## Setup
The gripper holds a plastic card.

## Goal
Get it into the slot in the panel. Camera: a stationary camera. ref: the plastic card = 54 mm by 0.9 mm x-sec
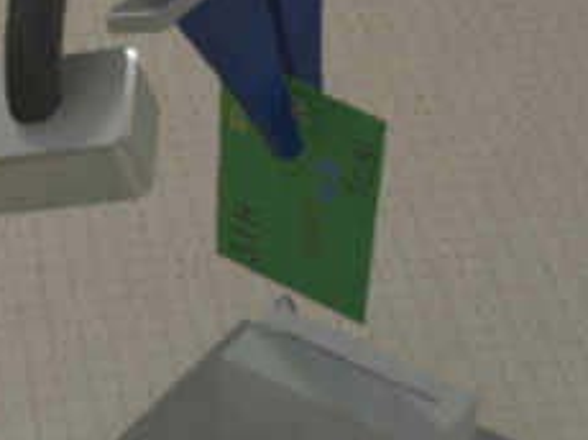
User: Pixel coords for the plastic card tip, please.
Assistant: (288, 288)
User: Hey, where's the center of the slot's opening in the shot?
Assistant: (360, 365)
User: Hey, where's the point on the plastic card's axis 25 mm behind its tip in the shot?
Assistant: (292, 233)
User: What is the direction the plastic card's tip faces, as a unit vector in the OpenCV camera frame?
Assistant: [0.06, 0.62, 0.78]
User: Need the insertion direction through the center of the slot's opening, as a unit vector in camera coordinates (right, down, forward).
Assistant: [0.02, 0.73, 0.68]
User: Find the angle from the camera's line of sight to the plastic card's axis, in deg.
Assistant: 42 deg
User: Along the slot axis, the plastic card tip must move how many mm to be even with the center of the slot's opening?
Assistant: 15.0 mm
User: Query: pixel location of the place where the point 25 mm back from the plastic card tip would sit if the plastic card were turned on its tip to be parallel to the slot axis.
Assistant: (294, 224)
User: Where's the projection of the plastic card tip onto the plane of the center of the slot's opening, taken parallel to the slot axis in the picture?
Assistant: (285, 325)
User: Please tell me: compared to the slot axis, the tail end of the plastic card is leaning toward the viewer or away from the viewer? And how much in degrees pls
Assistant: Toward, 9 deg
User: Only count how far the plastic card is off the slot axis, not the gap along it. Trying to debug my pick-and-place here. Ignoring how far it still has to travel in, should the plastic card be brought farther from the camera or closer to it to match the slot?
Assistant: Closer
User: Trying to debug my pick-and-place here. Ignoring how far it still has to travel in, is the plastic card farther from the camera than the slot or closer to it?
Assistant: Farther
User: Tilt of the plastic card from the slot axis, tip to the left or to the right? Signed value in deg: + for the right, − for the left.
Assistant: 1
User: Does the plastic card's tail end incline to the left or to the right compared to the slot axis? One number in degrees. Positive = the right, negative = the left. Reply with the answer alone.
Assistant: -1
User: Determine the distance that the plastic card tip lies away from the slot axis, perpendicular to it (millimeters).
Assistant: 28.9 mm
